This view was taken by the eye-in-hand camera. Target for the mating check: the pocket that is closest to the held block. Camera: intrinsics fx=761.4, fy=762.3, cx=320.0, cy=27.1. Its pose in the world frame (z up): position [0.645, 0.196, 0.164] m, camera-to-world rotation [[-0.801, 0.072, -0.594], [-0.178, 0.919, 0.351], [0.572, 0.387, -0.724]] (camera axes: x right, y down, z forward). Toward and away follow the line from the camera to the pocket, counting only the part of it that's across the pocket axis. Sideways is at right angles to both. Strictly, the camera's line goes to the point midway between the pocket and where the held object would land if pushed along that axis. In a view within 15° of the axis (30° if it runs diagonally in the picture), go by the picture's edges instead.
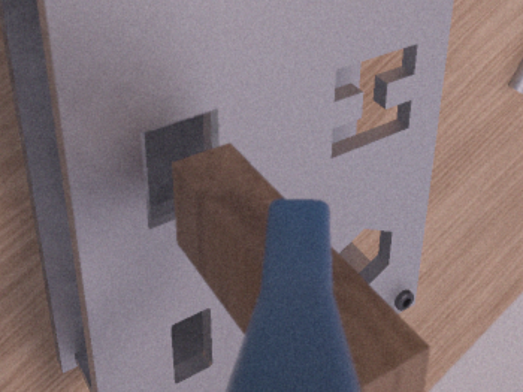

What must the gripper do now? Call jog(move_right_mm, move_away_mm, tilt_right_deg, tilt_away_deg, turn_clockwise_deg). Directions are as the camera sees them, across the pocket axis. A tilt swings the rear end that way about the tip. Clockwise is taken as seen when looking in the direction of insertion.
jog(0.0, 0.0, 0, 0, 0)
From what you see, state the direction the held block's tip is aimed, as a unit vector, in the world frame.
[0.00, 0.00, -1.00]
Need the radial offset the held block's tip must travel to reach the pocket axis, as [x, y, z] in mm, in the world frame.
[0.0, 0.0, 0.0]
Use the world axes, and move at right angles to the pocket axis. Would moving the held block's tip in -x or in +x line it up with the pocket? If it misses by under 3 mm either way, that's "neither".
neither
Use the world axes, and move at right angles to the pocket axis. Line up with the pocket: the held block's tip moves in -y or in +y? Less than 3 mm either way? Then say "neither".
neither
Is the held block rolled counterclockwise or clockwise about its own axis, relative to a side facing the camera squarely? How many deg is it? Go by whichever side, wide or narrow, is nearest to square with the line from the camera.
clockwise, 28°
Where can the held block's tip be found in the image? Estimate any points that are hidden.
[201, 191]
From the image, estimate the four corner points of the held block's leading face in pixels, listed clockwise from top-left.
[173, 162], [226, 144], [227, 218], [178, 238]
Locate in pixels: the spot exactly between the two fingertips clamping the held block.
[296, 297]
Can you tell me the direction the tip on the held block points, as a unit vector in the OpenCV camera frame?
[-0.57, -0.39, 0.72]
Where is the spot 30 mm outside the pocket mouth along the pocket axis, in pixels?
[260, 260]
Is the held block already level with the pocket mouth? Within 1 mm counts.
no
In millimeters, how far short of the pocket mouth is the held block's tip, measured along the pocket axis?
8.2 mm
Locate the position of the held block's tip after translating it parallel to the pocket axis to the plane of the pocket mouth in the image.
[183, 169]
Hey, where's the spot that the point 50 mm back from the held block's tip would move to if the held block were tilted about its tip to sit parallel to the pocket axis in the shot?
[360, 378]
